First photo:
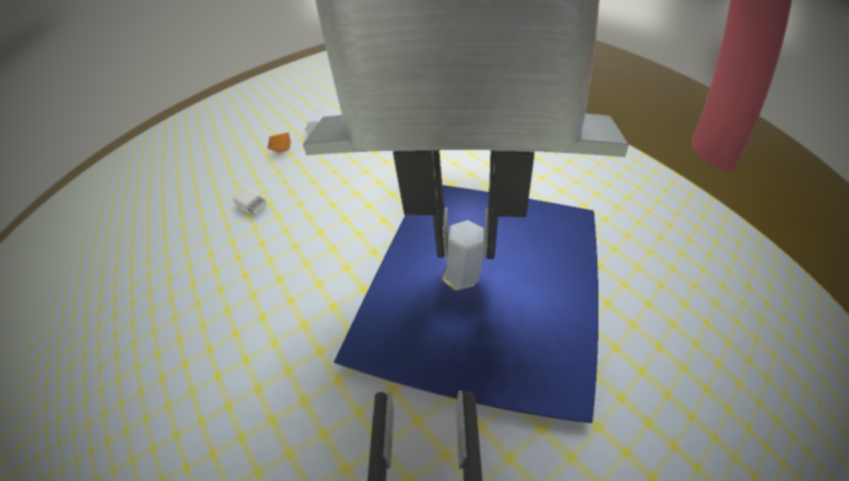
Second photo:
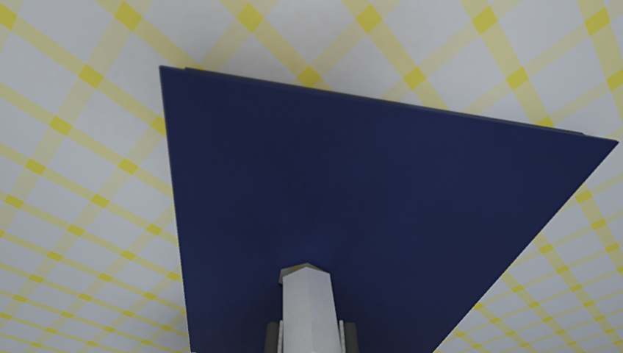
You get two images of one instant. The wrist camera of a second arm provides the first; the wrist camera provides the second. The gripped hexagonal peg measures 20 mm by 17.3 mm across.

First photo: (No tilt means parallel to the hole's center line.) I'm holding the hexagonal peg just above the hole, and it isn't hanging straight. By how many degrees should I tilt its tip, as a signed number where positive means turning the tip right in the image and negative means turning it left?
3°

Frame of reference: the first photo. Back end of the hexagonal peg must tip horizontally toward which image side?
Left

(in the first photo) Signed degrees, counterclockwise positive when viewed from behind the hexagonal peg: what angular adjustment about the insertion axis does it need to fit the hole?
-10

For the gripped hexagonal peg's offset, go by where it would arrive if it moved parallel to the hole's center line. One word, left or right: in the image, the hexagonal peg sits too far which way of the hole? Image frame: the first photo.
right

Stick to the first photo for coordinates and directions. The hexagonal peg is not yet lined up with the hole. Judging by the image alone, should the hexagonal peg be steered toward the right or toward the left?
Toward the left
